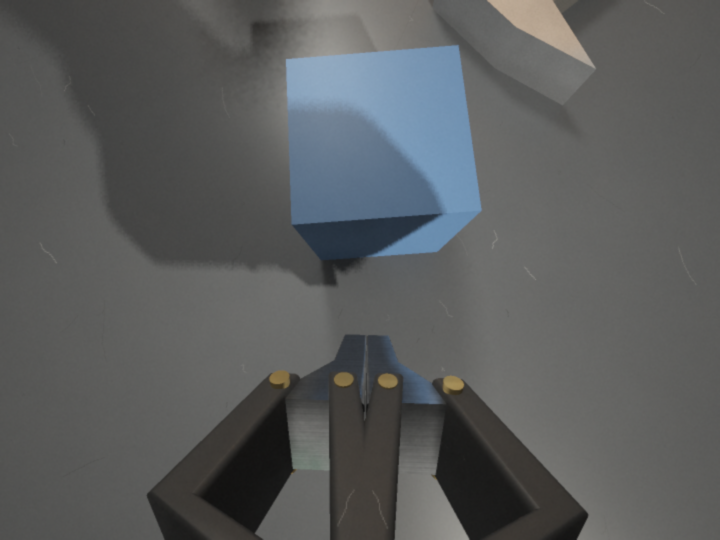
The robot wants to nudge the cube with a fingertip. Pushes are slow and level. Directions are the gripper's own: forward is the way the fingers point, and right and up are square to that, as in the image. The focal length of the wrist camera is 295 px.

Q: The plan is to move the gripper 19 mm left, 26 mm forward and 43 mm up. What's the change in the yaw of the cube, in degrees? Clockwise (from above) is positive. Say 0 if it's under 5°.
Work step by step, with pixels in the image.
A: The push goes from (366, 366) to (315, 214).
In the image, it goes mostly up.
The center of mass is at (376, 174). Projected to the push's height, it's at (376, 159).
The push's line passes left of the center of mass.
Pushing up, left of the center of mass, turns it clockwise.
Answer: 22

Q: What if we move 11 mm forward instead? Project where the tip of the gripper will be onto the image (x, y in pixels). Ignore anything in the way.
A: (366, 345)

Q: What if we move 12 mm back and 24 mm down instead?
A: (364, 451)

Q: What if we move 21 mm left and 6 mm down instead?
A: (301, 377)

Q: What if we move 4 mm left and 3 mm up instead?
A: (355, 359)

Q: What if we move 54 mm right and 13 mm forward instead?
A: (517, 345)

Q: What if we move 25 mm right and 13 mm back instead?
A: (454, 400)

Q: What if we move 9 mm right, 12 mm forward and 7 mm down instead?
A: (390, 360)
